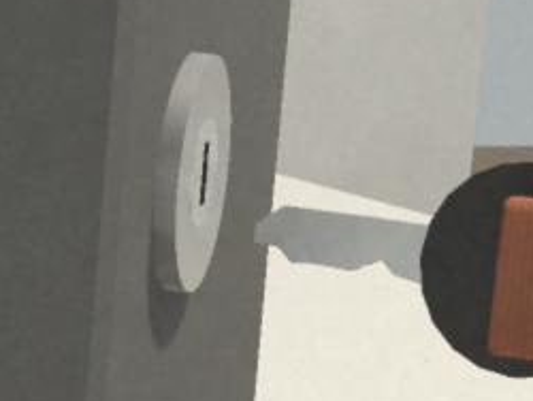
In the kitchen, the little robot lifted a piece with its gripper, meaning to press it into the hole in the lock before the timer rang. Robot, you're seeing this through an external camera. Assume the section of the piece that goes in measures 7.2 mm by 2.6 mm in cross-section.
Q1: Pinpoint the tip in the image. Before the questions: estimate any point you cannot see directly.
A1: (258, 232)

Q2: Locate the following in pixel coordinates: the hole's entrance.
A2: (204, 173)

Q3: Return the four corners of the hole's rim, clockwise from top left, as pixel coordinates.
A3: (204, 143), (209, 140), (204, 203), (198, 206)

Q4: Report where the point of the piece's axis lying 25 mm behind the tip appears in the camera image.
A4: (466, 261)

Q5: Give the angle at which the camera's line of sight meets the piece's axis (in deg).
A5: 73°

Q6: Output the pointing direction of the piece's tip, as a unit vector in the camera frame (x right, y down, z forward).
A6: [-0.98, -0.13, 0.16]

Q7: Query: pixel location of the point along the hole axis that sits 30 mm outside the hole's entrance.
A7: (459, 203)

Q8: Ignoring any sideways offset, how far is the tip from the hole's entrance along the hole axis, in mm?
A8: 7.0 mm

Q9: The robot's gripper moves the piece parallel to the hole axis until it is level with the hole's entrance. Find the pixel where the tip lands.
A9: (199, 225)

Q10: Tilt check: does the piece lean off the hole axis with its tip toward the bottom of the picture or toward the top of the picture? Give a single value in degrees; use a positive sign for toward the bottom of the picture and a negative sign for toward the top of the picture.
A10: -1

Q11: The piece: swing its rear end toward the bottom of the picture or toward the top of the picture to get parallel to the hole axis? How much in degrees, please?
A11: Up, 1°

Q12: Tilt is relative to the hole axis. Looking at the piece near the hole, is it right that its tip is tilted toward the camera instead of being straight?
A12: No

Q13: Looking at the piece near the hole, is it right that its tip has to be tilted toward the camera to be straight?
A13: Yes

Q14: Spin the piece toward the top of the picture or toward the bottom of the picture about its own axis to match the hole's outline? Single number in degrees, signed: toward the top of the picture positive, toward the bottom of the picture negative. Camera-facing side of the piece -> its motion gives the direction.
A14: -5
